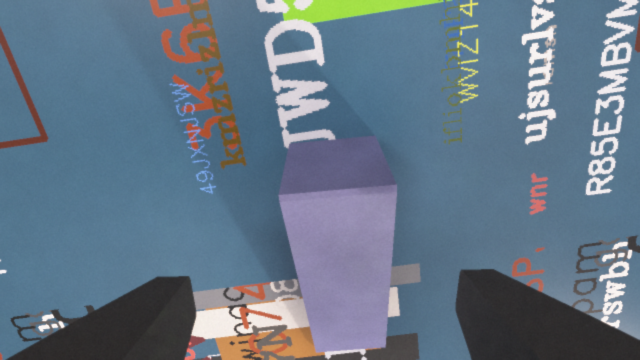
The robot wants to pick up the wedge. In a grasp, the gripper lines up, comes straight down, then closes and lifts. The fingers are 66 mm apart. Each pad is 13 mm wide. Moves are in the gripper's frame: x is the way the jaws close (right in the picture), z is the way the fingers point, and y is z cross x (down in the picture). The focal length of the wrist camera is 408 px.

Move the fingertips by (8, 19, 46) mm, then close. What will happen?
It's held firmly, and lifts cleanly.

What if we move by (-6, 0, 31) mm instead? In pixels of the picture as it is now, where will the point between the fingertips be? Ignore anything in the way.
(303, 230)

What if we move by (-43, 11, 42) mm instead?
(203, 243)

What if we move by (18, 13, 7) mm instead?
(390, 310)
